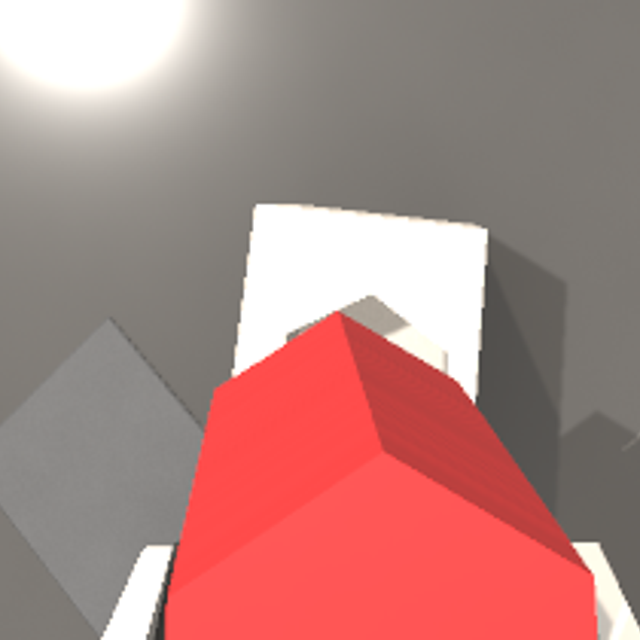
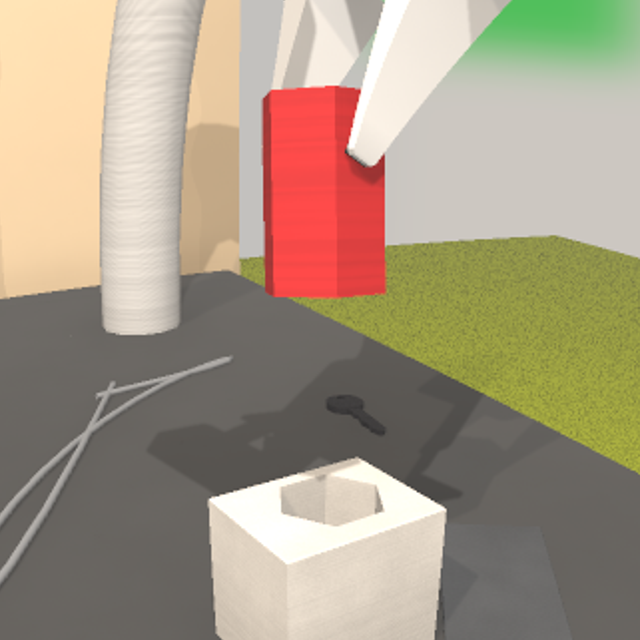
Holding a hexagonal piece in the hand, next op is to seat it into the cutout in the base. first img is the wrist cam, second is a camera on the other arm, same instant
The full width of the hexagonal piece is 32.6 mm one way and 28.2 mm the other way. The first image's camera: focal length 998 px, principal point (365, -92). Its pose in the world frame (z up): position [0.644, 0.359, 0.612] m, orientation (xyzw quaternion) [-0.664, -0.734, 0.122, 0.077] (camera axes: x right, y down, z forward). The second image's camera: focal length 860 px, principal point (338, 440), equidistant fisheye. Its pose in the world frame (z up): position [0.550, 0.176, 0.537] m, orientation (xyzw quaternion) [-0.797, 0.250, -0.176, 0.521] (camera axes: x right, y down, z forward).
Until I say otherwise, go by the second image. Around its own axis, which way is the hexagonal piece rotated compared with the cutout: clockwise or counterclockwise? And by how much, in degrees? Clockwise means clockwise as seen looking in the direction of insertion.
7 degrees counterclockwise
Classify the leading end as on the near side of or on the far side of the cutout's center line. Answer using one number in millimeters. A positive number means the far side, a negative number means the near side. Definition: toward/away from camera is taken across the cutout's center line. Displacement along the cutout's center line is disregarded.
-2
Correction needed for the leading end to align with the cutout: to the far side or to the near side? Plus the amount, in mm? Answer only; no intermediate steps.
2 mm to the far side
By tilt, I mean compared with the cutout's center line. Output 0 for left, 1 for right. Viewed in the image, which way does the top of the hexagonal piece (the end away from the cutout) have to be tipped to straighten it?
1
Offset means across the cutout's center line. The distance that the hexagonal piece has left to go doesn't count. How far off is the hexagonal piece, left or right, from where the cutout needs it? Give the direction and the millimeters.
3 mm left
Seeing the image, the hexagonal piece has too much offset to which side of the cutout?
The left
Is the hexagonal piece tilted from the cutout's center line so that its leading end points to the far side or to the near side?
near side
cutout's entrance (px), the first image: (361, 395)
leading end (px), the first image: (338, 462)
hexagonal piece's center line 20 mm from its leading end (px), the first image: (351, 533)
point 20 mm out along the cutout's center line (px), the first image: (354, 420)
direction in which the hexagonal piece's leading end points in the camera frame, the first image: [-0.09, 0.21, 0.97]
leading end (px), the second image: (323, 292)
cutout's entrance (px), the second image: (330, 498)
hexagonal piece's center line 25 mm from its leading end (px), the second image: (322, 195)
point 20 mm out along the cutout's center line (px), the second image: (331, 433)
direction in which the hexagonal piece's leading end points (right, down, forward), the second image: [0.01, 0.97, 0.25]
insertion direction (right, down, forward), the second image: [-0.02, 0.92, 0.40]
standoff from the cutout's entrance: 60 mm
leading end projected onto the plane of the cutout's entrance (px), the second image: (320, 501)
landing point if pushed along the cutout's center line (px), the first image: (364, 374)
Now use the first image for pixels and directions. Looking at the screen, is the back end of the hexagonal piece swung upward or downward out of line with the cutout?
downward
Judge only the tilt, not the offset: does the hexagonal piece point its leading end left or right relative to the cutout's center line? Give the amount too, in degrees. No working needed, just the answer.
8 degrees left
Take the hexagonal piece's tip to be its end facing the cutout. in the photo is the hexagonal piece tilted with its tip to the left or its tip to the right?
left
